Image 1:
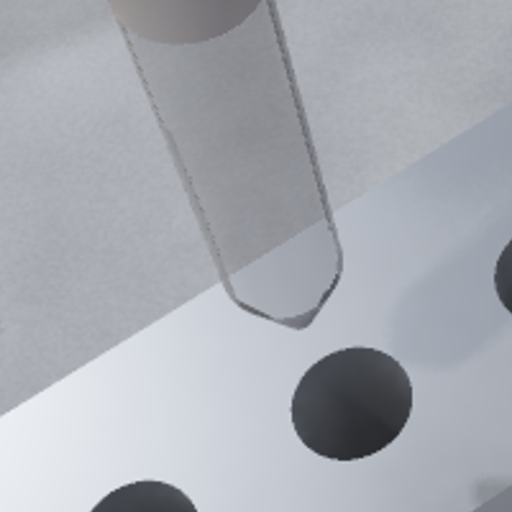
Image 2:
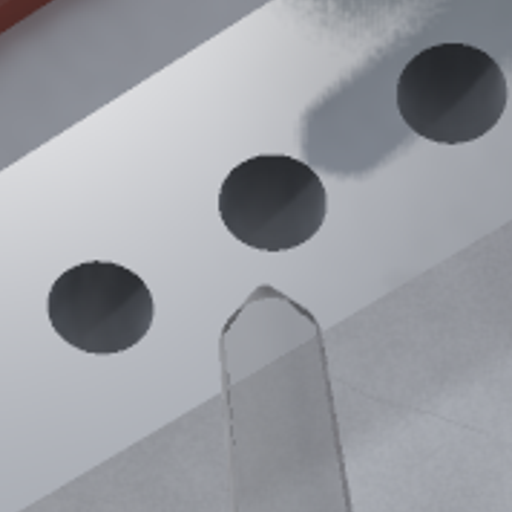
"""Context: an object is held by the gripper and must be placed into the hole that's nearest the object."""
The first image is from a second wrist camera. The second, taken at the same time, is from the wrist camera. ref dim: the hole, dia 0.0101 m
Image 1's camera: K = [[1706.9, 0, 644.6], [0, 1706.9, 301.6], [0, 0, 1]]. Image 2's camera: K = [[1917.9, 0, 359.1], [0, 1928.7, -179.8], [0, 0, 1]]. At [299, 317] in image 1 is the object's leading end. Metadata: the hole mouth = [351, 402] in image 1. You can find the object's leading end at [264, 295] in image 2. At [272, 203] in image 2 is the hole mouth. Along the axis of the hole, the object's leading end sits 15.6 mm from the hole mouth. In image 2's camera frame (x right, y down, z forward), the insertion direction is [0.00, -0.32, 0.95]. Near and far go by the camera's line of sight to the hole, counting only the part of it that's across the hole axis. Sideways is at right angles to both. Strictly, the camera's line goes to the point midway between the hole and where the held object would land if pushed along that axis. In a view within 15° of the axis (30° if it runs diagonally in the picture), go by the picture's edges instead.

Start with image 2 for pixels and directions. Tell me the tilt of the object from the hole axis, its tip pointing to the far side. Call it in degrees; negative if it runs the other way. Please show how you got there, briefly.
Tip at [264, 295]
20 mm back along its center line: [282, 434]
If it were straight, that would be at [252, 442]
The difference has a component of 8.8 px to the near side
At about 11.34 px/mm, that's 8.8 / 11.34 = 0.8 mm
Its rear end leans asin(0.8 / 20) = 2° that way, so its tip points to the far side
So: 2
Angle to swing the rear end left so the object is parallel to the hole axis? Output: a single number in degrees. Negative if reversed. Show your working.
Tip at [264, 295]
20 mm back along its center line: [282, 434]
If it were straight, that would be at [252, 442]
The difference has a component of 29.2 px right
At about 13.3 px/mm, that's 29.2 / 13.3 = 2.2 mm
Its rear end leans asin(2.2 / 20) = 6° that way, so its tip points left
So: 6
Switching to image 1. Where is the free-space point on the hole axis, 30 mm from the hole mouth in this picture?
[240, 220]
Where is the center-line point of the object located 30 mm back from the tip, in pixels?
[218, 73]
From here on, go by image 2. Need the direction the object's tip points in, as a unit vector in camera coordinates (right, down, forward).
[-0.11, -0.29, 0.95]
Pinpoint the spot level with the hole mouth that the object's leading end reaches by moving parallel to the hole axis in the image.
[272, 202]
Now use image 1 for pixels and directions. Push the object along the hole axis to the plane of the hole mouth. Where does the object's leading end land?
[351, 402]
